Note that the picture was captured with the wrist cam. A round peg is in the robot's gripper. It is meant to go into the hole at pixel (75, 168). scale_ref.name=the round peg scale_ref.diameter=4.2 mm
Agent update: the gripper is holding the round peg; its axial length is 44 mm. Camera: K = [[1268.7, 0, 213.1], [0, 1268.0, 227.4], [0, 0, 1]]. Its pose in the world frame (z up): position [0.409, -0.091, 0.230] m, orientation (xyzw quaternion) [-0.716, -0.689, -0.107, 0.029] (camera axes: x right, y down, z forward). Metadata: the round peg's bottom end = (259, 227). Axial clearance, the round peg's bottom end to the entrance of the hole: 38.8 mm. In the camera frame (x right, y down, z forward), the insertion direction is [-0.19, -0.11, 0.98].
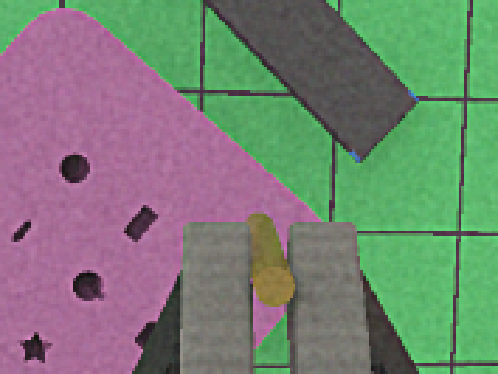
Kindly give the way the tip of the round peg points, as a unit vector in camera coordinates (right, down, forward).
[0.00, -0.14, 0.99]

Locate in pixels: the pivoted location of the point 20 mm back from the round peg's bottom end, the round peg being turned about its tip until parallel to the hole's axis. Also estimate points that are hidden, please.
(296, 244)

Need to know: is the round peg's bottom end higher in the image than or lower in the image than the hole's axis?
lower

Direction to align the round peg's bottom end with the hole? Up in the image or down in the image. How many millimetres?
6.1 mm up

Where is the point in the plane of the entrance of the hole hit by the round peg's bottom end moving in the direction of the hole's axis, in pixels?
(206, 203)

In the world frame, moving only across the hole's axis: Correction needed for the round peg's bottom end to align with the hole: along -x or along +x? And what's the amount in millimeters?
6.7 mm -x

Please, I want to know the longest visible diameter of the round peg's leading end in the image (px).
31

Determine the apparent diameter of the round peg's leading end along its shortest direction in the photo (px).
30

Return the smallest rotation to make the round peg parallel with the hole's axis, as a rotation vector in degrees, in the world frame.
[-11, -2, 0]

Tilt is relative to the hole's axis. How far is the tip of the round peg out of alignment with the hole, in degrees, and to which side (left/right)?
11 degrees, right

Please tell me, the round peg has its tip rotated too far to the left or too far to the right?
Too far to the right.

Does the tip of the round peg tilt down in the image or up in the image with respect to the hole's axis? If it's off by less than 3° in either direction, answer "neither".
neither

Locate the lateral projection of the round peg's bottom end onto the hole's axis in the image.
(100, 185)

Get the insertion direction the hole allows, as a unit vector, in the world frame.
[0.00, 0.00, -1.00]

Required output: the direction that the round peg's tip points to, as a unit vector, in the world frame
[-0.03, 0.19, -0.98]

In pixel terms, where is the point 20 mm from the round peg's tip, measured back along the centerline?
(264, 249)
